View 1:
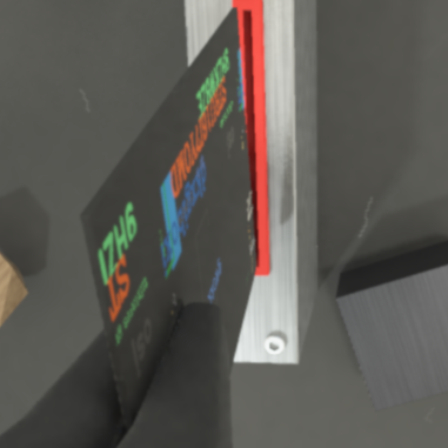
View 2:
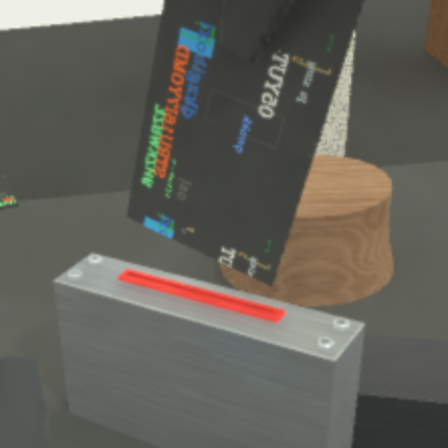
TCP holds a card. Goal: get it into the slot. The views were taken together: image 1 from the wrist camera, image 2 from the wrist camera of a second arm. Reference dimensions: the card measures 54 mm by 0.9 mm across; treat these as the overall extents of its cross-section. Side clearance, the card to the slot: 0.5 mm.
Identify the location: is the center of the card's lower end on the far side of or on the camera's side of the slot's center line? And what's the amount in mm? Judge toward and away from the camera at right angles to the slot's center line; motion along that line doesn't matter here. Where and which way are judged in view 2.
Far side, 1.5 mm

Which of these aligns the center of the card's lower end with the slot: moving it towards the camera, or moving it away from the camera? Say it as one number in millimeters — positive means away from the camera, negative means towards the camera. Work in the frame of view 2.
-1.5

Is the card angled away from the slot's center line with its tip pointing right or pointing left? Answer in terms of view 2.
Left

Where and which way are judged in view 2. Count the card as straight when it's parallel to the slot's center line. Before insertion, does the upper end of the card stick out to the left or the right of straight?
right

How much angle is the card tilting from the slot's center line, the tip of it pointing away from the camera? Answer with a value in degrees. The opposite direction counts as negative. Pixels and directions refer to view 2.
6

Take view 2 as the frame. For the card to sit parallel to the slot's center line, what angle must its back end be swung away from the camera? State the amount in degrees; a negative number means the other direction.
6

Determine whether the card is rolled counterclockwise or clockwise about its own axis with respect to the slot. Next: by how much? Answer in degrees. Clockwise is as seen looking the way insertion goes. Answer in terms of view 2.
0 degrees

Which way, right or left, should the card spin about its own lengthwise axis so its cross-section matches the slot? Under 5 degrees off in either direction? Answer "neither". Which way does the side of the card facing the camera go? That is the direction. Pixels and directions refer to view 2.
neither

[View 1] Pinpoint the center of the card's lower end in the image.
[245, 150]

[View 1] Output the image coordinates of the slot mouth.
[251, 145]

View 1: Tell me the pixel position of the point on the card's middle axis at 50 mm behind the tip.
[199, 277]

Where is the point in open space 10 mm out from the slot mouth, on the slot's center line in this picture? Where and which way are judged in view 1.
[243, 152]

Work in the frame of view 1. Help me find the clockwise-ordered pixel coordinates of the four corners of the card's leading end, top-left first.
[233, 15], [238, 15], [256, 262], [252, 262]

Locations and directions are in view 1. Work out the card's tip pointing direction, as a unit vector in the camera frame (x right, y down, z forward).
[0.02, -0.55, 0.83]

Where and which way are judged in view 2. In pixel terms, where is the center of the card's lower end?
[196, 250]

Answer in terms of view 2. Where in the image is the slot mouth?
[197, 291]

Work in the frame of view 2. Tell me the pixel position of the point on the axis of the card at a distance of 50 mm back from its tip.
[233, 100]

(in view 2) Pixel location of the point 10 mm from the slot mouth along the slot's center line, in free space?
[197, 264]

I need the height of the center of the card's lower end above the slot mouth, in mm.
14.2 mm

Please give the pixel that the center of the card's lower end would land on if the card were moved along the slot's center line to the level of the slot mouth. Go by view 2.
[197, 289]

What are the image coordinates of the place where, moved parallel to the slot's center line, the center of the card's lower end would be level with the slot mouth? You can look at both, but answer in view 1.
[257, 142]

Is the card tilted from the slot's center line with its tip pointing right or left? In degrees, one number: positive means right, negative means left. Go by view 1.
-1

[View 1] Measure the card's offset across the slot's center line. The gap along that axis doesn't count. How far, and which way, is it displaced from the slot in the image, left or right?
1.3 mm right

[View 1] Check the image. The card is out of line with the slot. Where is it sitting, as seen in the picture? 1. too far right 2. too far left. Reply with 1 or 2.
1
